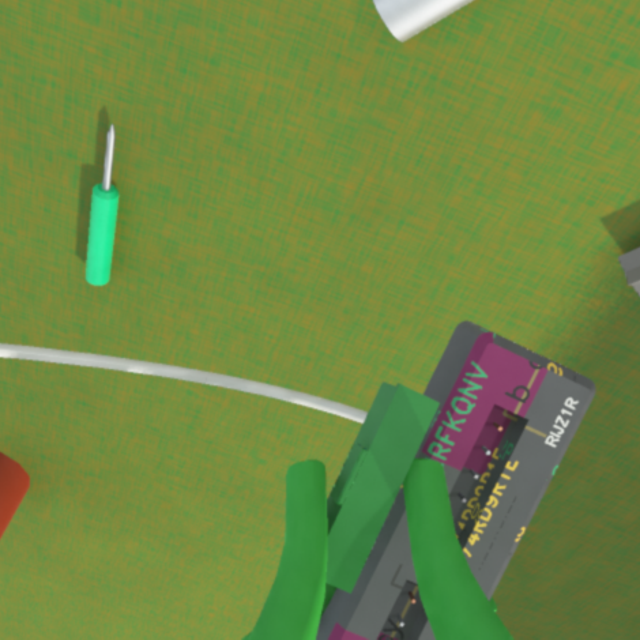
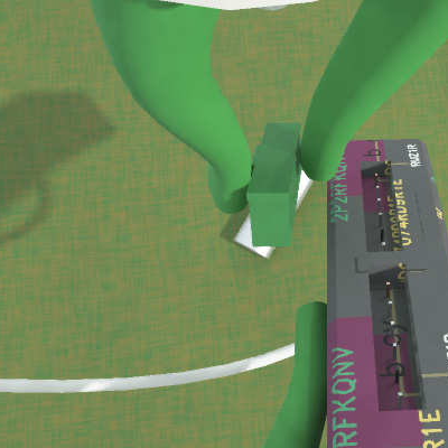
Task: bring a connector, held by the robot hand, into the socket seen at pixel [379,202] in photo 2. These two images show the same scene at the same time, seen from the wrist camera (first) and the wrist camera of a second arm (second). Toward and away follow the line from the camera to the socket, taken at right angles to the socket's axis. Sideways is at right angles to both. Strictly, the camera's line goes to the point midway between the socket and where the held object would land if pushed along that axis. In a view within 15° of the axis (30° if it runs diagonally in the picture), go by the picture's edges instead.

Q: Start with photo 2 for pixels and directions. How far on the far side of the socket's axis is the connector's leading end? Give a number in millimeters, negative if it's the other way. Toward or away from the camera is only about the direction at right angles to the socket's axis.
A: -4.8

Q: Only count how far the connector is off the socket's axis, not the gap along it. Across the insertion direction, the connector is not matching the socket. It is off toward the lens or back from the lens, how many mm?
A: Toward the lens, 4.8 mm.

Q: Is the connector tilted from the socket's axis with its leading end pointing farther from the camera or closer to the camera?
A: Closer

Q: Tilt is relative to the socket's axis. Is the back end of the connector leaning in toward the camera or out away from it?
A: away

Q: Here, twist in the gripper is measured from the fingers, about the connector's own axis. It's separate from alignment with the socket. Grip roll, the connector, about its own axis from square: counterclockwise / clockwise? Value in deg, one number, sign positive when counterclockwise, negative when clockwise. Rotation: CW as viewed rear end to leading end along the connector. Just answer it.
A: -26

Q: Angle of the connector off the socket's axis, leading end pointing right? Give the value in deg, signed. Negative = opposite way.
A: -1
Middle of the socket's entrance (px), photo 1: (472, 491)
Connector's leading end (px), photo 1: (360, 473)
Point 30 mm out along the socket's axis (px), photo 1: (515, 548)
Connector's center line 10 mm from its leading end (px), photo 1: (370, 483)
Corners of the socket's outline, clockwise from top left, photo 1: (494, 403), (529, 419), (450, 576), (415, 561)
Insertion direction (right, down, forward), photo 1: [-0.10, -0.13, 0.99]
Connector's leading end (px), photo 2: (279, 205)
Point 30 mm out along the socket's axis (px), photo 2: (381, 100)
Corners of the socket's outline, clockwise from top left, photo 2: (360, 161), (390, 160), (403, 250), (366, 252)
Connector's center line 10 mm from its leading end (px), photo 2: (277, 169)
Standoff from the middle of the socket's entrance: 3.9 mm
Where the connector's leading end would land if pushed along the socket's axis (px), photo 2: (280, 217)
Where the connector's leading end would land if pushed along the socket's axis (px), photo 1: (358, 467)
